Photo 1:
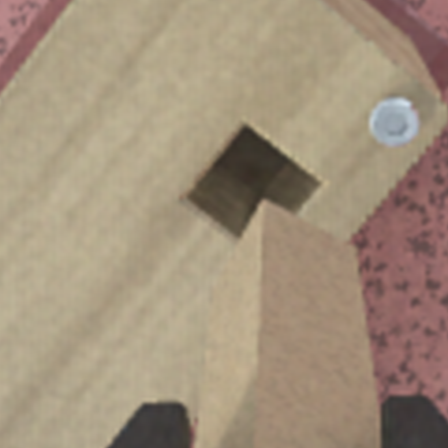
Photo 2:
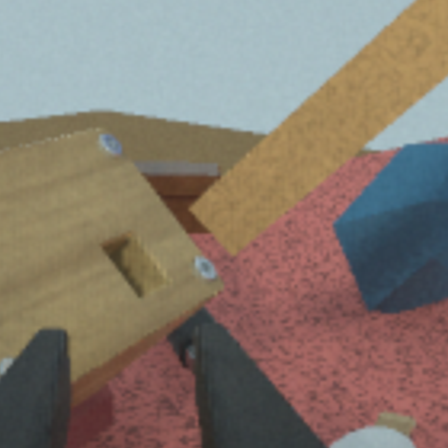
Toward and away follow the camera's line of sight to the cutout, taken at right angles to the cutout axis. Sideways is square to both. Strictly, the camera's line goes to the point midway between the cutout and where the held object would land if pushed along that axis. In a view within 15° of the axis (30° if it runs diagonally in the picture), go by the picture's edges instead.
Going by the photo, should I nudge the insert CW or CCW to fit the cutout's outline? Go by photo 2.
Nudge it 10.2° CW.

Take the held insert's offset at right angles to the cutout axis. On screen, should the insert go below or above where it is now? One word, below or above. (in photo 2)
above

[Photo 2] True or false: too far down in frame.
True
